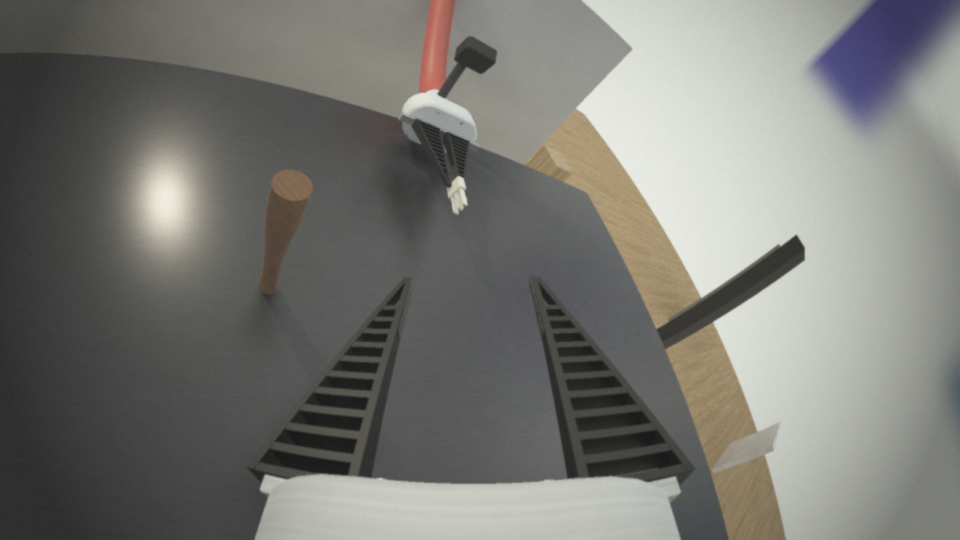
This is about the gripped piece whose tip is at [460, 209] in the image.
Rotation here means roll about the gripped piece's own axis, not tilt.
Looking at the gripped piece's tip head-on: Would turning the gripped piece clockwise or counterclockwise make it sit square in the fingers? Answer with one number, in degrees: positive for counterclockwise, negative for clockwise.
8
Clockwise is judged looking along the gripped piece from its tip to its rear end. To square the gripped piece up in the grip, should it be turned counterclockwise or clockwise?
Counterclockwise
